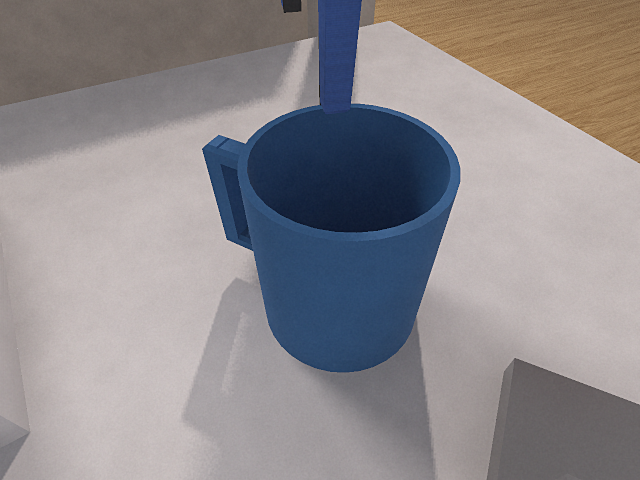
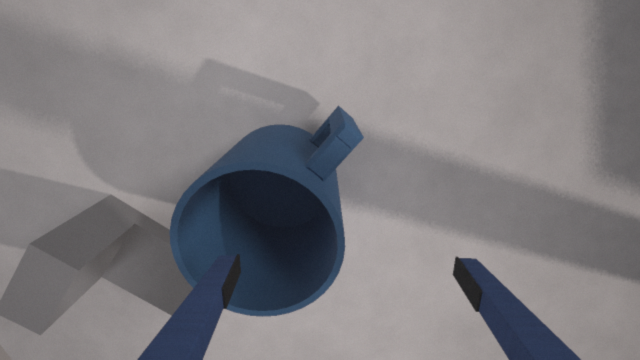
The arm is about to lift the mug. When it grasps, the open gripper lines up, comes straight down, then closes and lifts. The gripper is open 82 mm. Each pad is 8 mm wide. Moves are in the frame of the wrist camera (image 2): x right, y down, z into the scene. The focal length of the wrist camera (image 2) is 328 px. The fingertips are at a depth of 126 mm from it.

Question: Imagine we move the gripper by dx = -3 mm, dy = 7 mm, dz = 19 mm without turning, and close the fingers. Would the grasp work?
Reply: No
